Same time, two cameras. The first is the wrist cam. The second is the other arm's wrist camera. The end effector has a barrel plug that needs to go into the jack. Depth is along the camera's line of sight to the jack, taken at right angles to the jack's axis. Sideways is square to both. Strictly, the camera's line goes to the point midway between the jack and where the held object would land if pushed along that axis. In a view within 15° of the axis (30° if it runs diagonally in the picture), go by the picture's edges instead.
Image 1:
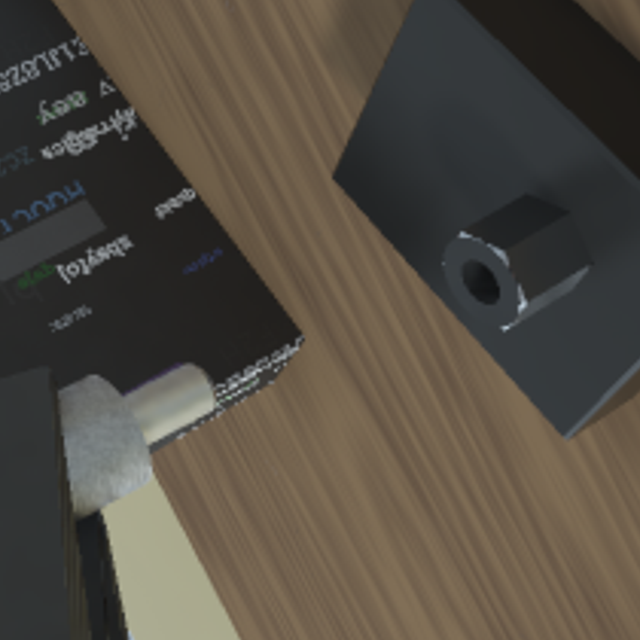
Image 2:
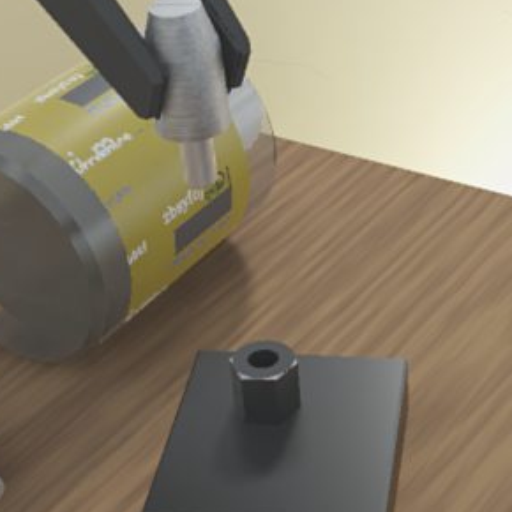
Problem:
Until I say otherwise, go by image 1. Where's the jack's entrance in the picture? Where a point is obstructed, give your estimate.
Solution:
(480, 282)
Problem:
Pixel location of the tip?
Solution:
(205, 384)
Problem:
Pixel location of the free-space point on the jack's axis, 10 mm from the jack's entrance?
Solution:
(416, 320)
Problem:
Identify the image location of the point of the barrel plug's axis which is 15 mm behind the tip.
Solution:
(83, 447)
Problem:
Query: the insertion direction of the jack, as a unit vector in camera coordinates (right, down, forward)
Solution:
[0.84, -0.42, 0.33]
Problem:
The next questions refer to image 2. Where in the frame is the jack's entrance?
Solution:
(263, 359)
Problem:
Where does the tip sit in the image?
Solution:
(201, 182)
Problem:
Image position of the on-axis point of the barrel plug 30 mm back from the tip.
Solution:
(175, 12)
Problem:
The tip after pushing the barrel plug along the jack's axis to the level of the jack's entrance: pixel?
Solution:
(223, 369)
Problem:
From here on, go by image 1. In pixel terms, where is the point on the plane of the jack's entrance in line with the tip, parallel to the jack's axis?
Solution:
(478, 227)
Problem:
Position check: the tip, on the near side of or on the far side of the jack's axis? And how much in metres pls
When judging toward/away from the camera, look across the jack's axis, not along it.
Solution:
Near side, 0.0054 m
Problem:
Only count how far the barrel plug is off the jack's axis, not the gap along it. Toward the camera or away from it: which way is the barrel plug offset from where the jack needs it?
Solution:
Toward
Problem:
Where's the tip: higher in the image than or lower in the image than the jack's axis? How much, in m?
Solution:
Higher, 0.0055 m
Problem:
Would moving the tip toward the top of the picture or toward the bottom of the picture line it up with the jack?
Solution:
Down
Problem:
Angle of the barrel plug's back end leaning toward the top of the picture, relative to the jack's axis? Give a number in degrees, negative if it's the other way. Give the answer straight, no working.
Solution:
2
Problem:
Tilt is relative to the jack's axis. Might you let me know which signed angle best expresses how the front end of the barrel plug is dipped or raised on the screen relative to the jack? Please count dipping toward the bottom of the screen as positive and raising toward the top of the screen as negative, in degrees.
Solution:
+2°
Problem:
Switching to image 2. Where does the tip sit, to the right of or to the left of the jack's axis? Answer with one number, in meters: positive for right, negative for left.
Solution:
-0.0074
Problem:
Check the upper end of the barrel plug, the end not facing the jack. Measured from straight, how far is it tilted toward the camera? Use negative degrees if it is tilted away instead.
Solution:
2°
